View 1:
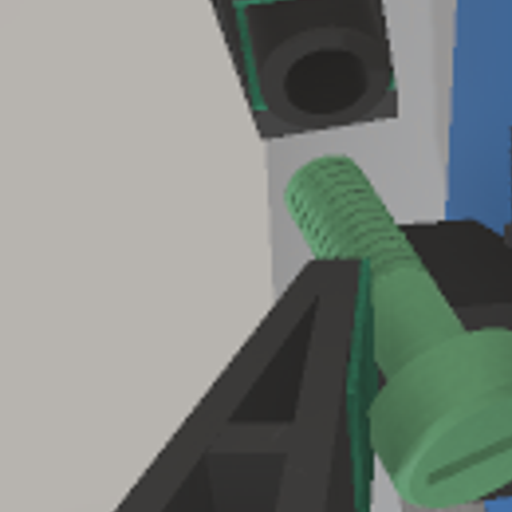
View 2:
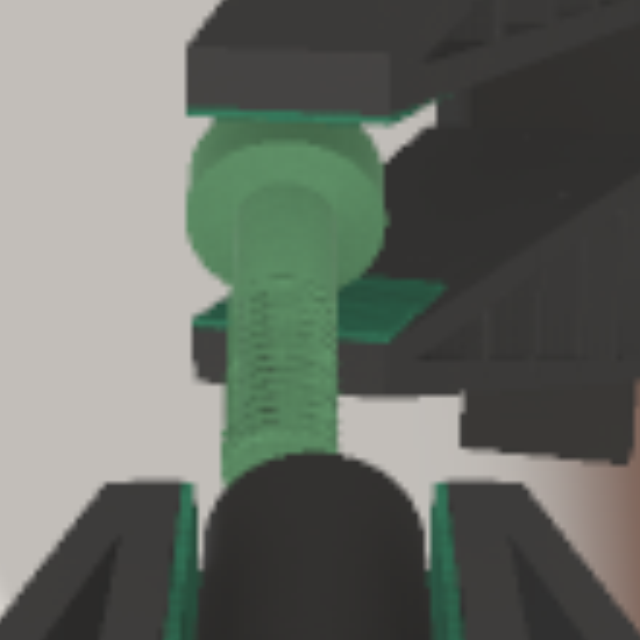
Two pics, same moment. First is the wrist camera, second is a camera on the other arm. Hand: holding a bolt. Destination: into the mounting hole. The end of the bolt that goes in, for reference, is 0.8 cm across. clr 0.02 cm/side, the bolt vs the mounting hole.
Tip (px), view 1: (321,185)
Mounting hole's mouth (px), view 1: (326,82)
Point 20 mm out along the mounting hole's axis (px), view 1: (363,232)
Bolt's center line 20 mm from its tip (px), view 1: (415,337)
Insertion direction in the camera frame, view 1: [-0.22, -0.76, 0.61]
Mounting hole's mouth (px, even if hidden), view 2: (314,542)
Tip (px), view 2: (279,477)
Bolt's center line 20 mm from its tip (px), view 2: (284,279)
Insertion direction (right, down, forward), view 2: [0.00, 0.56, -0.83]
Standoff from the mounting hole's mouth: 11.3 mm
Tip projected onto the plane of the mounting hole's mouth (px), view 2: (276,577)
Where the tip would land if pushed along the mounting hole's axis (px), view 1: (303,103)
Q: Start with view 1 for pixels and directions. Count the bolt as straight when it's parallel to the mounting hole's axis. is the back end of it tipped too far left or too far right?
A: right
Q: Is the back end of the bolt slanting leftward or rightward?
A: It slants rightward.
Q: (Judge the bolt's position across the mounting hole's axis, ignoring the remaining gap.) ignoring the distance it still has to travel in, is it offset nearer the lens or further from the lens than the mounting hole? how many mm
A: further from the lens, 2.1 mm
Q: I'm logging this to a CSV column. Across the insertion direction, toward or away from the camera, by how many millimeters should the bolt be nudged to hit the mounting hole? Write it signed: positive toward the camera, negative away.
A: 2.1
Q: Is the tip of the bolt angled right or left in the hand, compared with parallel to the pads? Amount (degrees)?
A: 27° left
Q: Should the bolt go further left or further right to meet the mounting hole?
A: right
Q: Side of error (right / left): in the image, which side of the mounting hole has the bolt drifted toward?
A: Left
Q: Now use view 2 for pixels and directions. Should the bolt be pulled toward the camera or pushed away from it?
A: pulled
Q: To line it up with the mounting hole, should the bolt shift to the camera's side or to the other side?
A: the camera's side
